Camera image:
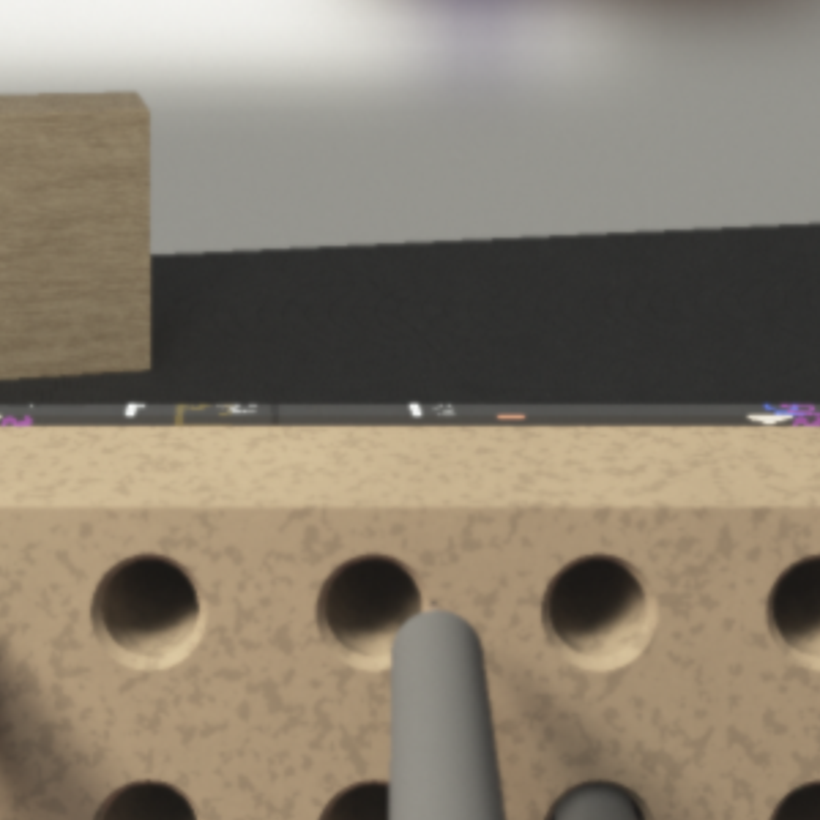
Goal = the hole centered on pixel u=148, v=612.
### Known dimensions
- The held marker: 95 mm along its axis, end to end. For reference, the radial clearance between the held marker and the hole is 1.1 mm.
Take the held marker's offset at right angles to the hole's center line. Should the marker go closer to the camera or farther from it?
Farther
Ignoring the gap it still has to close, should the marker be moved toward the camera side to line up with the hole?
No
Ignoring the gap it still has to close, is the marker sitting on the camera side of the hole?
Yes
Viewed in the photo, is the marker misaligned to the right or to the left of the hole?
Right
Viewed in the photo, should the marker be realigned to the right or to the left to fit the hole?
Left
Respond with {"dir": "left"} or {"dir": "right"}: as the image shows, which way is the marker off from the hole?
{"dir": "right"}
